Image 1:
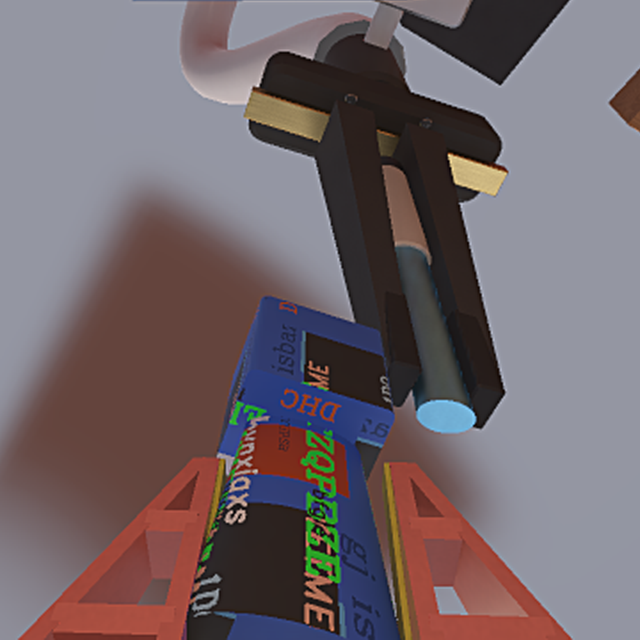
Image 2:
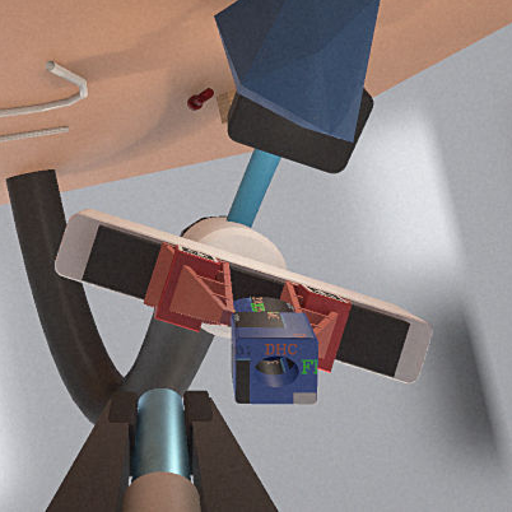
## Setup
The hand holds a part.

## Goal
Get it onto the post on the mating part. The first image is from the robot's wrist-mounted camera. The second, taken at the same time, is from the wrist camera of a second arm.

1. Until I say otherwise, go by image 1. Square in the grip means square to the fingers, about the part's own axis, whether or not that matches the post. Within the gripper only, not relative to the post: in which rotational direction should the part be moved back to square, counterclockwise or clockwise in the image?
Counterclockwise

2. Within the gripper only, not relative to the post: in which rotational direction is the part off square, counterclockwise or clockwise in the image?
Clockwise

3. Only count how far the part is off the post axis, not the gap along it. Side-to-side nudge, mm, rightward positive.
26 mm

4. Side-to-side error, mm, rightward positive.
-26 mm

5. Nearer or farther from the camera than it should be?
nearer

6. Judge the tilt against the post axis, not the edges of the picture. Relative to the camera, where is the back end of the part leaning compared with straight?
Toward the camera

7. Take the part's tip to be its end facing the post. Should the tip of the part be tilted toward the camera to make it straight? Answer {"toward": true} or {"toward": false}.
{"toward": true}

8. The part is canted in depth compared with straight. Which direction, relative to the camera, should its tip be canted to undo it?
Toward the camera
